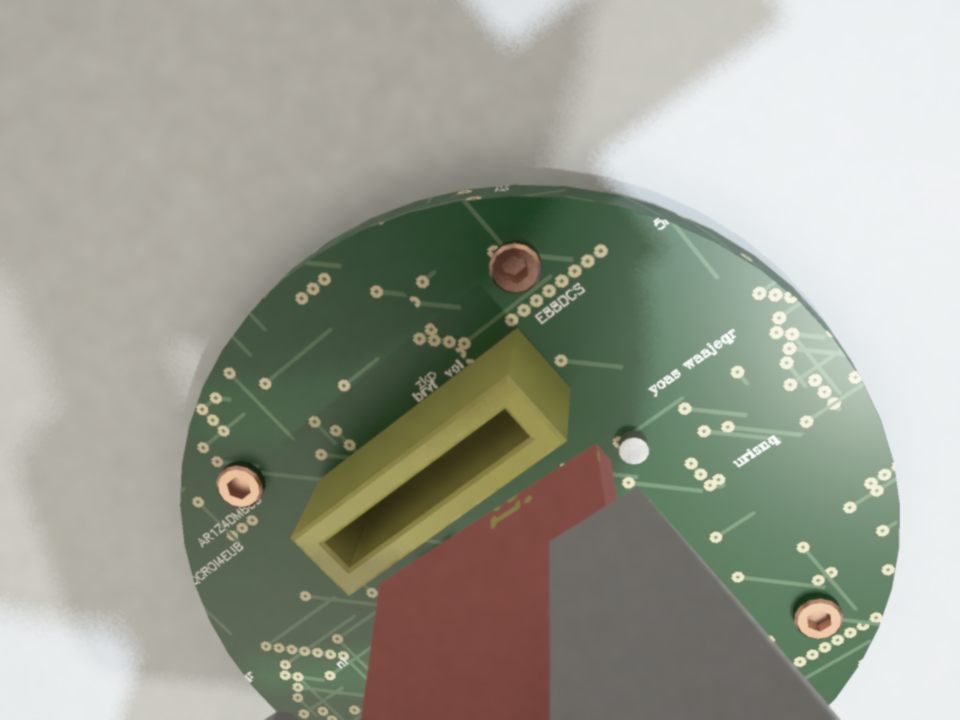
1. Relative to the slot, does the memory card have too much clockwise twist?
Yes.

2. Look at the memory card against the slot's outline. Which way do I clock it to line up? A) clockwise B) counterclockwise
B

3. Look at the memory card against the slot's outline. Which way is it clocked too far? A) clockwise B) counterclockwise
A

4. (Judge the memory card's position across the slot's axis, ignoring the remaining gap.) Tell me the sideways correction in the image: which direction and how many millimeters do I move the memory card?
Left, 6.9 mm

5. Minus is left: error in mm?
6.9 mm

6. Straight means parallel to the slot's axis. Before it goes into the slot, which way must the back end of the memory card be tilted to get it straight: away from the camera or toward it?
The back end must be tilted 4° toward the camera.

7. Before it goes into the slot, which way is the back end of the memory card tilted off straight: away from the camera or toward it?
The back end is tilted 4° away from the camera.

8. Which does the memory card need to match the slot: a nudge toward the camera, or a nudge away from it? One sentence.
It needs a nudge away from the camera.

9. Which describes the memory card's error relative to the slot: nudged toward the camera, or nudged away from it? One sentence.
It's nudged toward the camera.

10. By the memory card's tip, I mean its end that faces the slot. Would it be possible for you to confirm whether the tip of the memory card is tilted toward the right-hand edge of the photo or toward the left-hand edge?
It is tilted toward the left-hand edge.
